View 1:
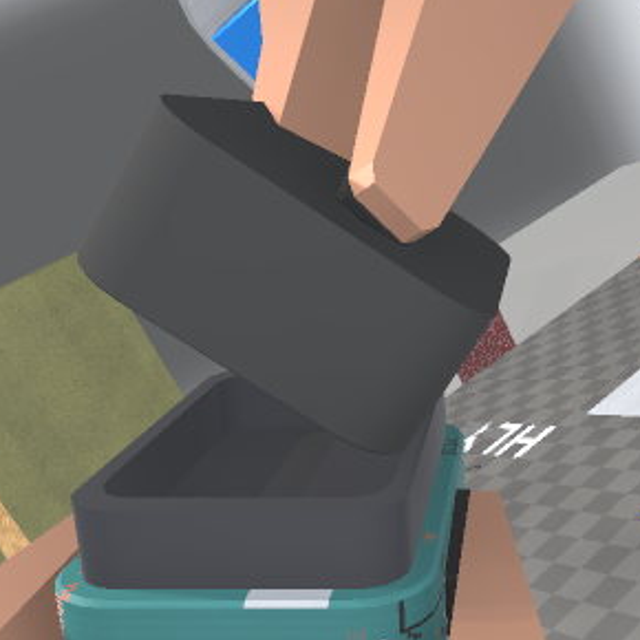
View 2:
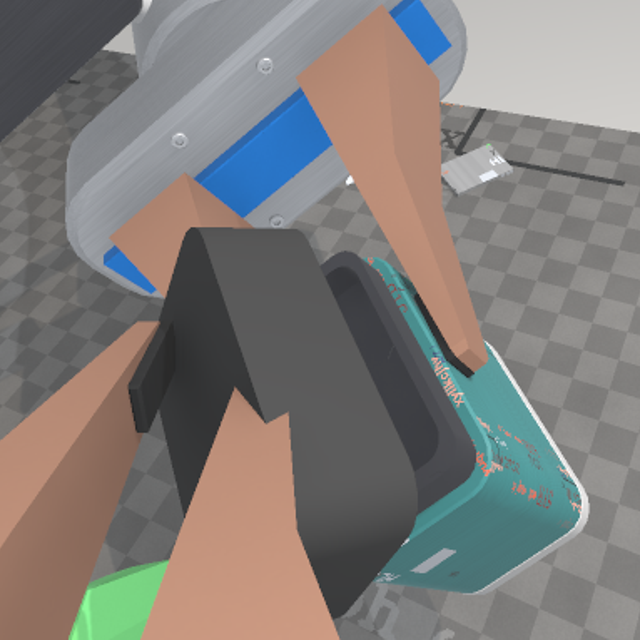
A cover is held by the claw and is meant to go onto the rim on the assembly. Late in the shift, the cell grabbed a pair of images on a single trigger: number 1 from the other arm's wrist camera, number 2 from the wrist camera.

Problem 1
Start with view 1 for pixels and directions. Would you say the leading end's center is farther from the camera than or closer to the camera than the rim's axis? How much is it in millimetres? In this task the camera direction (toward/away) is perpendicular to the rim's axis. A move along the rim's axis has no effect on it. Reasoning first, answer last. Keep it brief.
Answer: View 1: leading end at (297, 314), rim at (291, 424)
View 2: leading end at (312, 411), rim at (330, 389)
Let g be the gap along the axis, d the offset away from view 1's camera, and s the offset to the right in view 1
s ≈ 1.8 mm
In view 1 it looks 14.1 mm out along the axis: 0.95 g + 0.31 d = 14.1
In view 2 it looks 1.3 mm out along the axis: 0.61 g - 0.75 d + 0.27 s = 1.3
Solving: g = 12.0 mm, d = 8.7 mm
Answer: 8.7 mm farther
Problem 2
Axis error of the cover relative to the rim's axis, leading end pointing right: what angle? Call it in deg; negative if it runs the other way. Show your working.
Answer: Leading end at (297, 314)
10 mm back along its center line: (337, 249)
If it were straight, that would be at (291, 236)
The difference has a component of 44.1 px right
At about 8.14 px/mm, that's 44.1 / 8.14 = 5.4 mm
Its tail end leans asin(5.4 / 10) = 33° that way, so its leading end points left
Answer: -33
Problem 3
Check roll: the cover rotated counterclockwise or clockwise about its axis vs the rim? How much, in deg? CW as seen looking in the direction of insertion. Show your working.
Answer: Across its leading end, its midline runs from (161, 227) to (427, 397)
Matched to the rim, that would run from (160, 227) to (428, 396)
So it's rolled about 1° clockwise
Answer: 1 deg clockwise
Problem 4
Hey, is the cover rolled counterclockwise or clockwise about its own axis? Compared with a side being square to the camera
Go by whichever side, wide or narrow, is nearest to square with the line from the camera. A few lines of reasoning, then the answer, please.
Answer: Across its leading end, its midline runs from (161, 227) to (427, 397)
Square to the camera, that would run from (155, 229) to (428, 392)
So it's rolled about 6° clockwise
Answer: clockwise
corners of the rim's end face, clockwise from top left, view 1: (51, 510), (218, 368), (447, 368), (403, 510)
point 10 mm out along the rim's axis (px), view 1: (285, 345)
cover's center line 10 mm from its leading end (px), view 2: (256, 418)
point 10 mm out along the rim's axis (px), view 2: (300, 374)
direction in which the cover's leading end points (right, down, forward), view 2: [0.84, 0.01, 0.54]
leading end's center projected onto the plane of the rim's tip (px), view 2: (349, 427)
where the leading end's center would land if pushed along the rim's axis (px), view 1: (304, 403)
